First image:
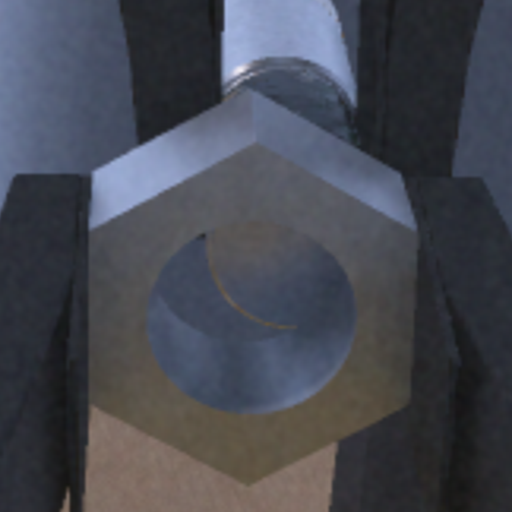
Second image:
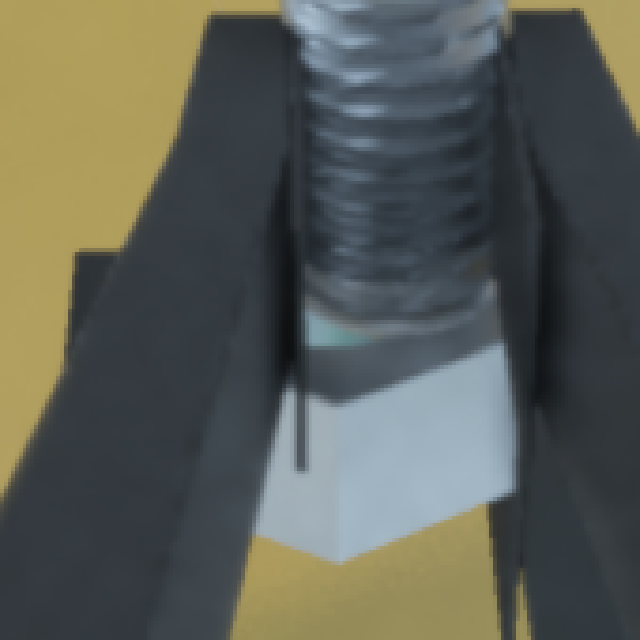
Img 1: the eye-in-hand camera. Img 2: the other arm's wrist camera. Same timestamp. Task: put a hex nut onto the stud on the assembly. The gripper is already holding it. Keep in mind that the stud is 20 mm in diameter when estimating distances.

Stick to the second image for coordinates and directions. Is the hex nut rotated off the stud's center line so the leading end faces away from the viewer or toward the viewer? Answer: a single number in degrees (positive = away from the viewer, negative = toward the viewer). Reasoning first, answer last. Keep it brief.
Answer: Leading end at [332, 278]
10 mm back along its center line: [333, 369]
If it were straight, that would be at [333, 369]
The difference has a component of 0.2 px toward the viewer
At about 6.53 px/mm, that's 0.2 / 6.53 = 0.0 mm
Its rear end leans asin(0.0 / 10) = 0° that way
Final answer: 0
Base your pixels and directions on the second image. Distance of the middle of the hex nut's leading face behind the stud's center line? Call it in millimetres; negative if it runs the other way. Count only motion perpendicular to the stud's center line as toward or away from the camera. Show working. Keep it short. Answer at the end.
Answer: The second image: leading end at [332, 278], stud at [393, 278]
The first image: leading end at [245, 253], stud at [297, 249]
Let g be the gap along the axis, d the offset away from the second image's camera, and s the offset to the right in the second image
s ≈ -5.5 mm
In the second image it looks 0.1 mm out along the axis: 0.83 g - 0.56 d - 0.01 s = 0.1
In the first image it looks -0.4 mm out along the axis: 0.39 g + 0.91 d + 0.13 s = -0.4
Solving: g = 0.2 mm, d = 0.3 mm
Final answer: +0.3
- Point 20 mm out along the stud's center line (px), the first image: [309, 328]
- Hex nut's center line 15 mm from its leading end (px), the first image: [251, 311]
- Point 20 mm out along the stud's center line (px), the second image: [392, 456]
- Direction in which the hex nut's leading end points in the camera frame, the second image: [0.00, -0.89, -0.46]
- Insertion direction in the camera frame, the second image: [0.00, -0.89, -0.47]
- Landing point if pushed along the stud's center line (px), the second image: [332, 277]
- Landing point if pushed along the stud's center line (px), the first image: [245, 252]
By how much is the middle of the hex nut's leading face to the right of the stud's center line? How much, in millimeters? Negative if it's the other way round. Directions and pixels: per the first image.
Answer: -5.5
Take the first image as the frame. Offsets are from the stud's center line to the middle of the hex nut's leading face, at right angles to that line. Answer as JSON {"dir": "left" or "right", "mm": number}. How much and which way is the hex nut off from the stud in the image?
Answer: {"dir": "left", "mm": 5.5}
